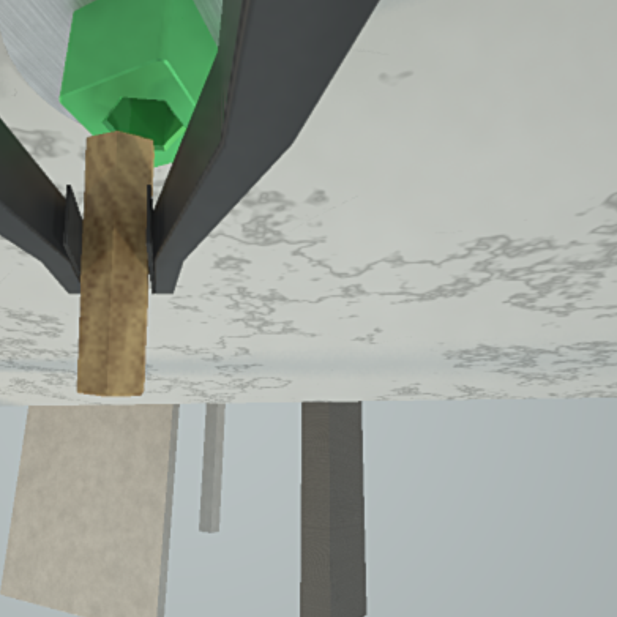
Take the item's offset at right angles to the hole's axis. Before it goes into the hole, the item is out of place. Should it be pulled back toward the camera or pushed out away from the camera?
Pushed out
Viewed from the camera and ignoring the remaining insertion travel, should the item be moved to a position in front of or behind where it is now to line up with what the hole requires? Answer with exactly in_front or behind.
behind
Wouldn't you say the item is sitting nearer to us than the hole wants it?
Yes
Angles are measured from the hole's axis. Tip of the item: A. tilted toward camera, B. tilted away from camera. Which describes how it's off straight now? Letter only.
A
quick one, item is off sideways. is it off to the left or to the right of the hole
to the left
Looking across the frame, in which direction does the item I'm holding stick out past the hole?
To the left.
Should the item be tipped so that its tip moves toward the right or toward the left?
Its tip should move toward the right.
